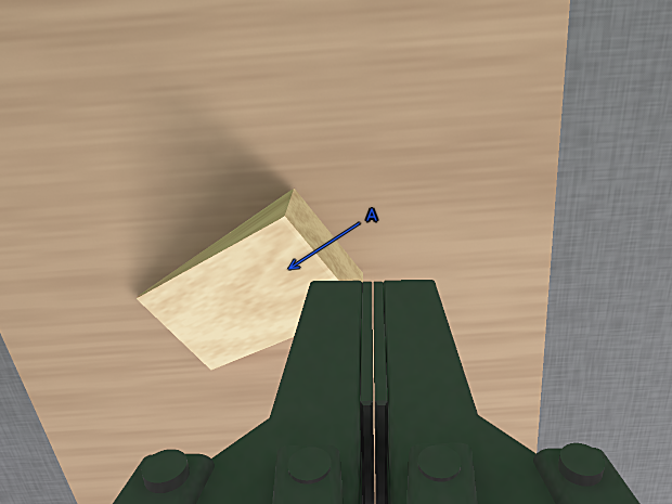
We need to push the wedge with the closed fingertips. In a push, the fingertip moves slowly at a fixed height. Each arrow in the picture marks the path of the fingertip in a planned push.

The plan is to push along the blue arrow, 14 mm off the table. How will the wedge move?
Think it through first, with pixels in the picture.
The push goes from [359, 223] to [289, 268].
In the picture, it goes mostly left.
The center of mass is at [267, 281]. Projected to the push's height, it's at [266, 285].
The push's line passes through the center of mass.
Pushing left, through the center of mass, slides it with almost no turn.
Answer: It slides along with almost no turn.
